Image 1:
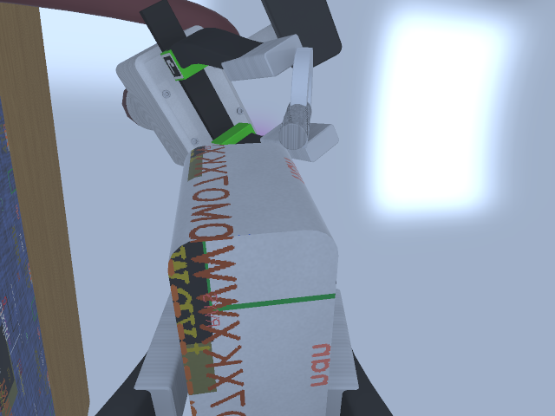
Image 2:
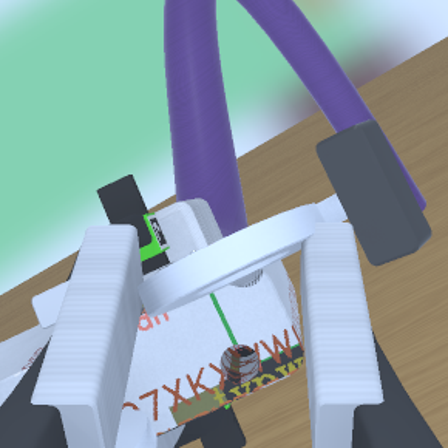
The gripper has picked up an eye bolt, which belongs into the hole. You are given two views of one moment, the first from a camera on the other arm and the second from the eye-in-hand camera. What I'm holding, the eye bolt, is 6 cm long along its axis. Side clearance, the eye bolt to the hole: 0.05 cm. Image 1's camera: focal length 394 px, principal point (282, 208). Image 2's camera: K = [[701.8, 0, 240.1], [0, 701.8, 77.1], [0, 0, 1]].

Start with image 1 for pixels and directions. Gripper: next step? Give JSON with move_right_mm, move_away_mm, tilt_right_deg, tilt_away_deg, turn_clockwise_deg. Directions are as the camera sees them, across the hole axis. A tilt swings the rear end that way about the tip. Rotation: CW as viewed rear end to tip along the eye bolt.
{"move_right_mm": -29.1, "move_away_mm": 8.5, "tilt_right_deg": -17, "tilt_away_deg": 3, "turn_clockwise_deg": 0}
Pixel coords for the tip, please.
(292, 137)
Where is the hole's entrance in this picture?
(217, 198)
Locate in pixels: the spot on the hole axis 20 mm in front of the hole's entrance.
(216, 174)
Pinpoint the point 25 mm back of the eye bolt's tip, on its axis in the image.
(299, 111)
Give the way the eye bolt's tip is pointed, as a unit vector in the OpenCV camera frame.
[-0.13, 0.56, -0.82]
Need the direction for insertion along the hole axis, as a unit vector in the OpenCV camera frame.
[0.16, 0.46, -0.87]
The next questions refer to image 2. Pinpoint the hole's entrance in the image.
(239, 363)
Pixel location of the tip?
(244, 268)
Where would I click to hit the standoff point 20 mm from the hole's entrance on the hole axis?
(237, 397)
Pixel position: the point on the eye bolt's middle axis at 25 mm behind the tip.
(239, 263)
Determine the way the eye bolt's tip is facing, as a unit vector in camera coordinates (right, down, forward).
[0.06, 0.30, 0.95]
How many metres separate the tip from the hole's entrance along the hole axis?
0.013 m
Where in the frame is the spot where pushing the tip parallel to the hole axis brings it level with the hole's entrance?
(246, 254)
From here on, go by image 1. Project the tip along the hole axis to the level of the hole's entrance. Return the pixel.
(300, 150)
